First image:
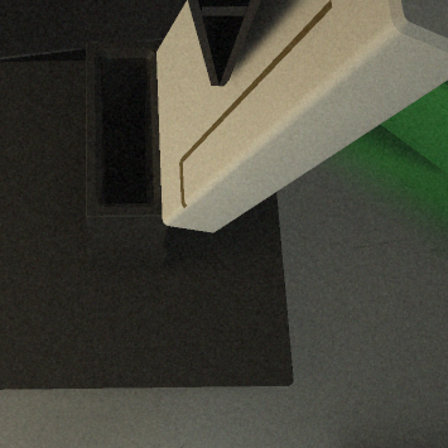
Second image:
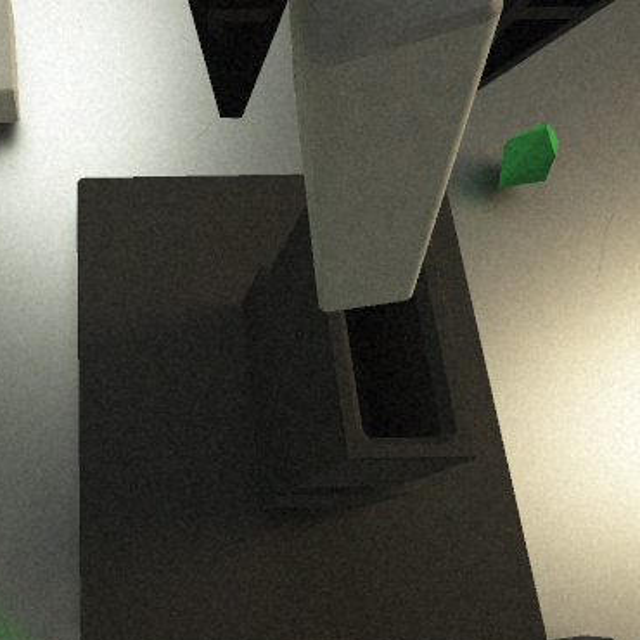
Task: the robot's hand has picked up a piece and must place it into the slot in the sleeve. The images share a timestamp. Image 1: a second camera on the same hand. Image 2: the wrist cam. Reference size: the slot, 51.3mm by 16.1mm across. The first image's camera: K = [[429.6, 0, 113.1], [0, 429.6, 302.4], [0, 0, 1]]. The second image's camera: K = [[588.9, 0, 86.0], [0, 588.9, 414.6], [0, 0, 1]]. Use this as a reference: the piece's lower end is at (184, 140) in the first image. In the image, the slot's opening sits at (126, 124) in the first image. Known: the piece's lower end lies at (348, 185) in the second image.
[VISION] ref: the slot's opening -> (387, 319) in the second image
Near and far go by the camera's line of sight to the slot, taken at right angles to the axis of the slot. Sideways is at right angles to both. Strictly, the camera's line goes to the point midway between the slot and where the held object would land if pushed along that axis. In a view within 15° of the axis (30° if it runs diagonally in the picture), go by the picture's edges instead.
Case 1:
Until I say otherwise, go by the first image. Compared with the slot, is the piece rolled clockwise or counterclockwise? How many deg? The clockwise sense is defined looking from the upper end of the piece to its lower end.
clockwise, 1°
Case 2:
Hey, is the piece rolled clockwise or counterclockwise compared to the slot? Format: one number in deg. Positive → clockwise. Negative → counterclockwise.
+1
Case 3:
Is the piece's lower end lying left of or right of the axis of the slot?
right
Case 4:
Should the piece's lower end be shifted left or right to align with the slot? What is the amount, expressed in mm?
left, 16.8 mm
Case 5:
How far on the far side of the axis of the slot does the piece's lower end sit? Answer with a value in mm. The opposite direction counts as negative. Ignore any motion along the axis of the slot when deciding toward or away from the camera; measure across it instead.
-15.7
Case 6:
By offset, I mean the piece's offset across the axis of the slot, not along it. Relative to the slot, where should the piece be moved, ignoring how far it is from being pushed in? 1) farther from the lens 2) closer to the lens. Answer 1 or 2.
1
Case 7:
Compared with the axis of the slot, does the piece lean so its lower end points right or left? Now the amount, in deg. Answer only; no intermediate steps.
left, 20°
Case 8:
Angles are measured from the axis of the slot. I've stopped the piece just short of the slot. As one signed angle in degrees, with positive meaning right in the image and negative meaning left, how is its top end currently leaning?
20°
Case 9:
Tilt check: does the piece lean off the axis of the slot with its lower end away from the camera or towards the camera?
towards
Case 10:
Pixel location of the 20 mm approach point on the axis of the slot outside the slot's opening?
(128, 80)
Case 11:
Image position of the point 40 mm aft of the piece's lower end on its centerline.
(298, 11)
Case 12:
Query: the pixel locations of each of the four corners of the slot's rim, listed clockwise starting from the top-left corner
(100, 54), (149, 53), (154, 200), (101, 201)
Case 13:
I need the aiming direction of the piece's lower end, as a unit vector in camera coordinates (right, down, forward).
[-0.35, 0.22, 0.91]
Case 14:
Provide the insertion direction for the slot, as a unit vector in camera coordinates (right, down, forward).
[0.01, 0.19, 0.98]
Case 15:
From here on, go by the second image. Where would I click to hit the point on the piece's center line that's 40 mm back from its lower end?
(359, 5)
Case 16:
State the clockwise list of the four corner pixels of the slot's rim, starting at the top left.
(334, 216), (405, 215), (448, 434), (368, 435)
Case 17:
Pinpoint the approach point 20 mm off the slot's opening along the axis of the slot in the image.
(440, 269)
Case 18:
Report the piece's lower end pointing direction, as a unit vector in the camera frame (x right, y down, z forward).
[0.37, 0.23, 0.90]
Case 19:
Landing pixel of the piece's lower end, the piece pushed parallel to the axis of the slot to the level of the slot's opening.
(310, 245)
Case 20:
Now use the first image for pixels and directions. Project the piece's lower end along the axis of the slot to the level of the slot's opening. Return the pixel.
(174, 177)
